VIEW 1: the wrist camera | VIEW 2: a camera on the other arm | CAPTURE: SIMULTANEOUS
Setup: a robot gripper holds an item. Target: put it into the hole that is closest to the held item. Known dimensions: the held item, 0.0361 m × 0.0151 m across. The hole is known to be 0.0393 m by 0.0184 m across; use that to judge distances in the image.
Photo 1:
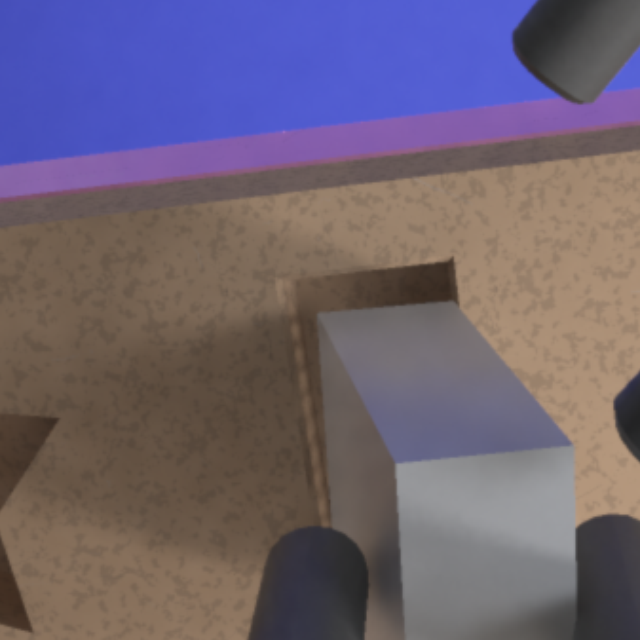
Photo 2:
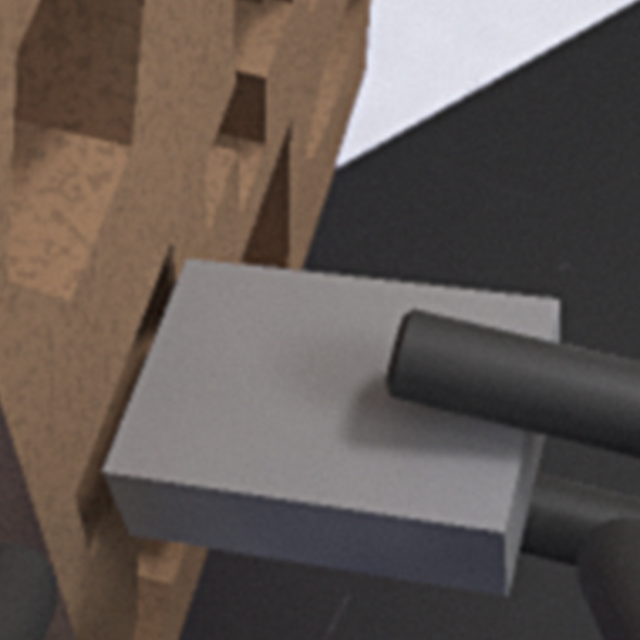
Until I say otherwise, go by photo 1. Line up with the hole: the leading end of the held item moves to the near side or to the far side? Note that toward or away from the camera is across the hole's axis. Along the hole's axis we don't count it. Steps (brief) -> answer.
Photo 1: leading end at (394, 463), hole at (388, 441)
Photo 2: leading end at (159, 395), hole at (131, 401)
Let g be the gap along the axis, d the offset away from photo 1's camera, and s the offset to the right in photo 1
s ≈ 0.9 mm
In photo 1 it looks 2.5 mm out along the axis: 0.32 g + 0.95 d - 0.01 s = 2.5
In photo 2 it looks 3.4 mm out along the axis: 0.97 g + 0.14 d - 0.18 s = 3.4
Solving: g = 3.5 mm, d = 1.5 mm
=> near side

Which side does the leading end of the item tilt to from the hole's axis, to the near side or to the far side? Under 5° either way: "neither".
neither

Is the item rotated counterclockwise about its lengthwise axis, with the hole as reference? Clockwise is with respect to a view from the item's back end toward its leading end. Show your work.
Across its leading end, its midline runs from (327, 470) to (459, 456)
Matched to the hole, that would run from (328, 475) to (459, 452)
So it's rolled about 4° clockwise
=> no

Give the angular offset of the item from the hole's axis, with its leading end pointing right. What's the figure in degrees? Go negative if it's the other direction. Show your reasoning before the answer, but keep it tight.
Leading end at (394, 463)
30 mm back along its center line: (445, 560)
If it were straight, that would be at (388, 564)
The difference has a component of 56.6 px right
At about 10.27 px/mm, that's 56.6 / 10.27 = 5.5 mm
Its back end leans asin(5.5 / 30) = 11° that way, so its leading end points left
=> -11
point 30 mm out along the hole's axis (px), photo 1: (380, 537)
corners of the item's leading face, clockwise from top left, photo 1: (316, 313), (453, 301), (465, 602), (338, 617)
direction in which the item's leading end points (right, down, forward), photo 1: [-0.19, -0.37, 0.91]
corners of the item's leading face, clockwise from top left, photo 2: (186, 258), (208, 329), (130, 535), (102, 471)
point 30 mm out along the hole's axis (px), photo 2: (343, 454)
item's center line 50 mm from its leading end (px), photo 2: (522, 444)
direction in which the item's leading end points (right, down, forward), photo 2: [-0.95, -0.16, 0.25]
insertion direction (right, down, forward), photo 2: [-0.96, -0.25, 0.09]
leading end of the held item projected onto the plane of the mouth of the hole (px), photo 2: (134, 389)
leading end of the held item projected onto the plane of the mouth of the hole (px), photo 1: (394, 453)

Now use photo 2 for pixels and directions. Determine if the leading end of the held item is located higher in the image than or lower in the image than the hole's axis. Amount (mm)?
higher, 1.7 mm

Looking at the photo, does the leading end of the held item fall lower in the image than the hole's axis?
no

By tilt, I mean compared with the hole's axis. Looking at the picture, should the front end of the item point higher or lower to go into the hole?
higher

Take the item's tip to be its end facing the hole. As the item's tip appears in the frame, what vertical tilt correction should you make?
Tip tilted up
